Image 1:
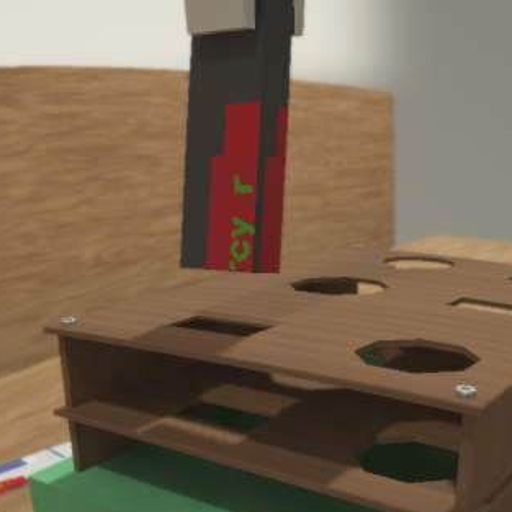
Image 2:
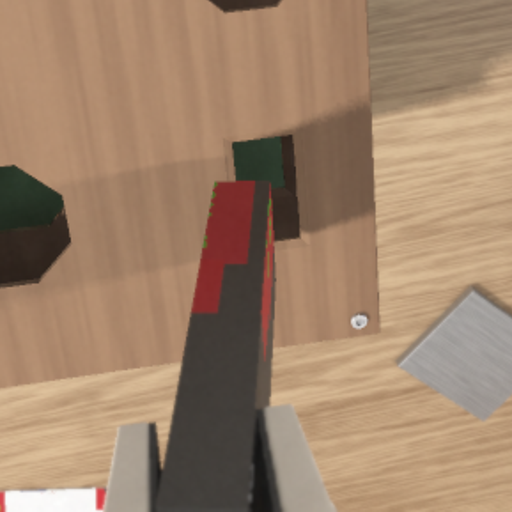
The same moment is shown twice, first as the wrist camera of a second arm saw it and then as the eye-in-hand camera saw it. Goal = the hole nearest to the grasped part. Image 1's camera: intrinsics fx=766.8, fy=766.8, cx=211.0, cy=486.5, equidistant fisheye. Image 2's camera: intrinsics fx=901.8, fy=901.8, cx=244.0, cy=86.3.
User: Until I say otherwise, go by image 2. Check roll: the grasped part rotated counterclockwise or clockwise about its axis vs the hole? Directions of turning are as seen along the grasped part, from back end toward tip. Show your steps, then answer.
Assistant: Across its tip, its midline runs from (218, 231) to (273, 230)
Matched to the hole, that would run from (218, 232) to (273, 230)
So it's rolled about 2° clockwise
Final answer: Clockwise
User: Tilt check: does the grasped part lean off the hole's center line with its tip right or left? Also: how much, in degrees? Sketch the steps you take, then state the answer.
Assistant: Tip at (246, 231)
50 mm back along its center line: (229, 391)
If it were straight, that would be at (278, 383)
The difference has a component of 50.4 px left
At about 5.89 px/mm, that's 50.4 / 5.89 = 8.6 mm
Its back end leans asin(8.6 / 50) = 10° that way, so its tip points right
Final answer: Right, 10 degrees
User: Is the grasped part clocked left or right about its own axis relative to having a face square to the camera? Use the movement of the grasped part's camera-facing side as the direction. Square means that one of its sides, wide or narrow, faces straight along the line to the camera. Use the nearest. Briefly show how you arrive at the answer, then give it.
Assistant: Across its tip, its midline runs from (218, 231) to (273, 230)
Square to the camera, that would run from (218, 228) to (273, 234)
So it's rolled about 9° left
Final answer: Left
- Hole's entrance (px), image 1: (219, 322)
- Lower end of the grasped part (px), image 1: (229, 270)
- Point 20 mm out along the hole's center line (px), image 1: (215, 249)
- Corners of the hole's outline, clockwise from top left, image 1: (163, 322), (197, 312), (276, 323), (243, 334)
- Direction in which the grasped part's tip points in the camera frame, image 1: [-0.05, 0.95, 0.30]
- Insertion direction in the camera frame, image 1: [0.05, 0.90, 0.43]
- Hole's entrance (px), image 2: (267, 193)
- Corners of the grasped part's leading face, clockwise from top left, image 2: (214, 180), (270, 179), (276, 279), (222, 279)
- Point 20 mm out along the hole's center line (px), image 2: (280, 238)
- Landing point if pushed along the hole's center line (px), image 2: (239, 201)
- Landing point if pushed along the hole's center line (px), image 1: (231, 317)
